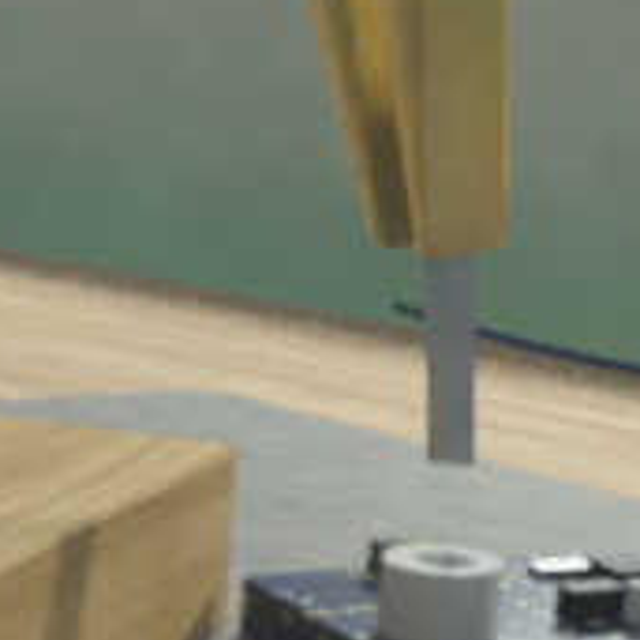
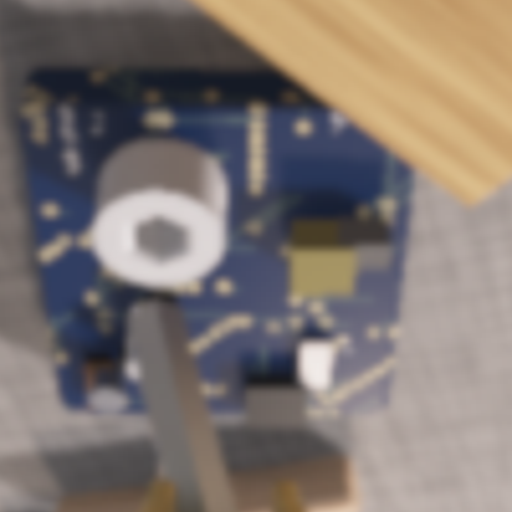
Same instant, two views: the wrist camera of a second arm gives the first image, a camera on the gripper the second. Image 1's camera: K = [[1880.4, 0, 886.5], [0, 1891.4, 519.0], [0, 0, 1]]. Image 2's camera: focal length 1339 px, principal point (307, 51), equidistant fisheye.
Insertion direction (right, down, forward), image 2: [-0.04, -0.60, 0.80]
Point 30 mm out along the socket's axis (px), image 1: (463, 337)
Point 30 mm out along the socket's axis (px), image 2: (147, 435)
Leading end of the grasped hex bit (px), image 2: (155, 318)
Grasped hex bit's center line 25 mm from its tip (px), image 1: (449, 275)
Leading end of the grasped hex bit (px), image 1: (451, 464)
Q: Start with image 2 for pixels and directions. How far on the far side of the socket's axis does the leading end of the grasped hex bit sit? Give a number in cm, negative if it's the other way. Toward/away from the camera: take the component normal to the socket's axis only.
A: 0.00
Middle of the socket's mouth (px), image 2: (158, 240)
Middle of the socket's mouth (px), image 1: (443, 559)
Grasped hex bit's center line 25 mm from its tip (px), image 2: (197, 493)
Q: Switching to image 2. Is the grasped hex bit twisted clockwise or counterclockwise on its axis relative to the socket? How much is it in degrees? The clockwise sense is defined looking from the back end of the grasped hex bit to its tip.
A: Clockwise, 1°
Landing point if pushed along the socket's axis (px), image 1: (443, 559)
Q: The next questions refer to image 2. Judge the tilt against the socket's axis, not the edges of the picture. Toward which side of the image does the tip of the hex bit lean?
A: Left
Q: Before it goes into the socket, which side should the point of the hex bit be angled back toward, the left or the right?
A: It should be angled back toward the right.
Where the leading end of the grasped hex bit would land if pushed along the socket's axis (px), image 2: (159, 240)
